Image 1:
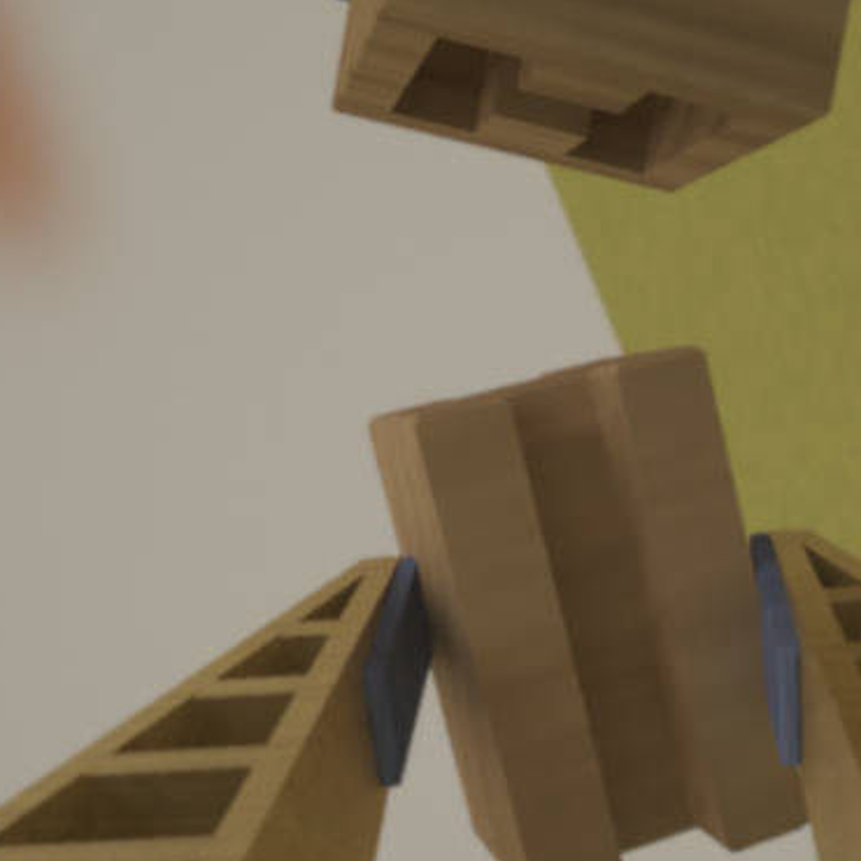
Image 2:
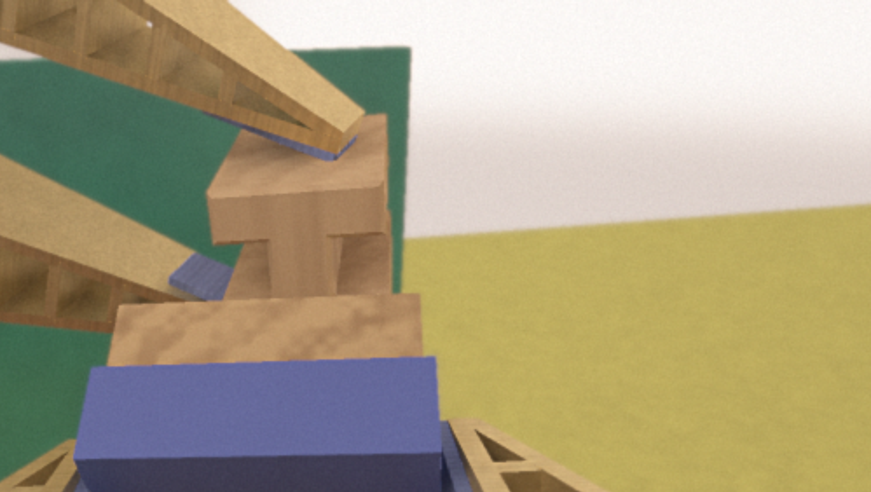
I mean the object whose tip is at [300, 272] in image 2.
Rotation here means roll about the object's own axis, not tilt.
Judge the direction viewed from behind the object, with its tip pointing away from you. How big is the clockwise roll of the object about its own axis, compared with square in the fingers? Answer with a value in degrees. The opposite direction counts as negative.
20
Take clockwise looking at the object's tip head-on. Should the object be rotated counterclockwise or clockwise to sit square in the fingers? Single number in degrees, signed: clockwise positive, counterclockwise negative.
20
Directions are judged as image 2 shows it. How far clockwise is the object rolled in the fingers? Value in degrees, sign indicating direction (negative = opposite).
-20
